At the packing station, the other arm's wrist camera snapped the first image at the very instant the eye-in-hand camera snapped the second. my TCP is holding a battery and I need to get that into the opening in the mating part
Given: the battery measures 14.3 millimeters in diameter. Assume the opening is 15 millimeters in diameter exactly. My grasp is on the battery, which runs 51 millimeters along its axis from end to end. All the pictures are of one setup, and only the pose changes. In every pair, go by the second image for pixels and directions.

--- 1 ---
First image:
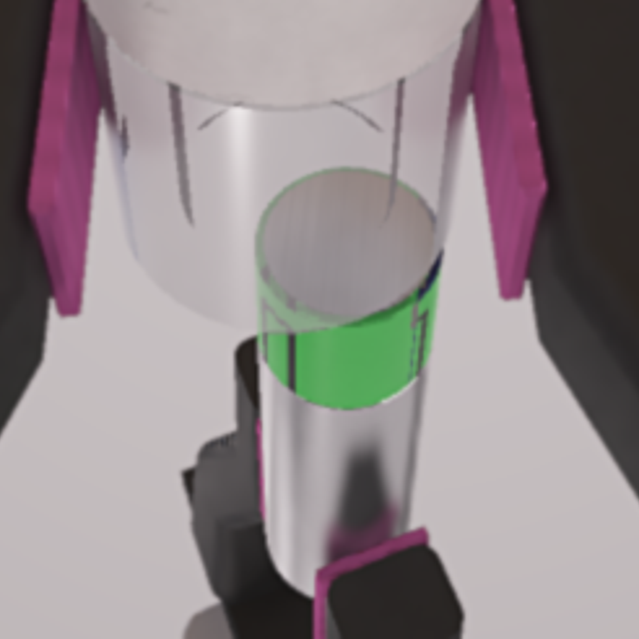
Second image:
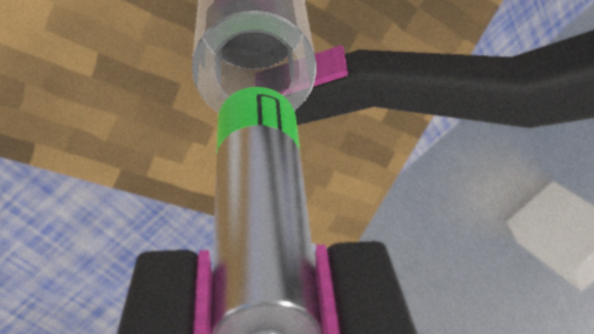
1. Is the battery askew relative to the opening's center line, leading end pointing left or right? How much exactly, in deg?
0°
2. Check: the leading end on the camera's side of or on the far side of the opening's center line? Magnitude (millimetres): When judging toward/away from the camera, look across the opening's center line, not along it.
far side, 4.8 mm

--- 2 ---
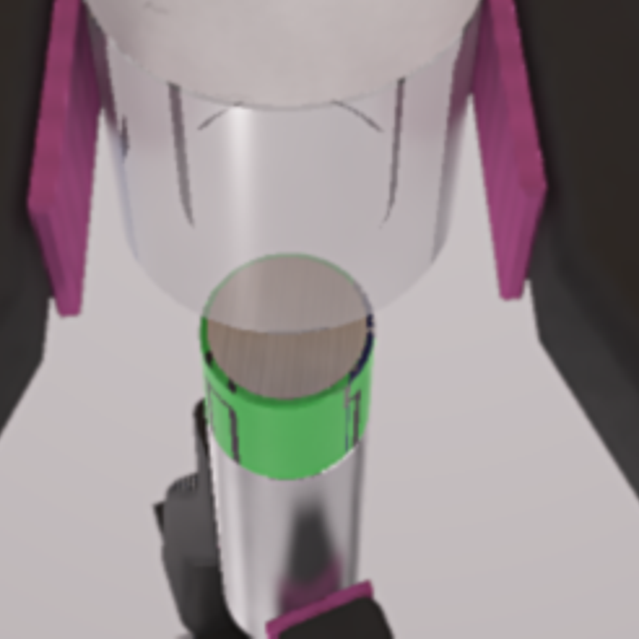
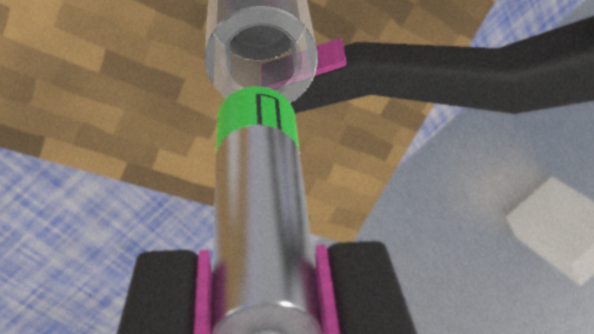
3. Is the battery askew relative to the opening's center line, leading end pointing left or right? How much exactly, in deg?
0°
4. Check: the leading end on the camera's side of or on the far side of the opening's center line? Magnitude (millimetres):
far side, 0.4 mm
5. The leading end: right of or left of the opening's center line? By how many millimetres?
left, 1.8 mm
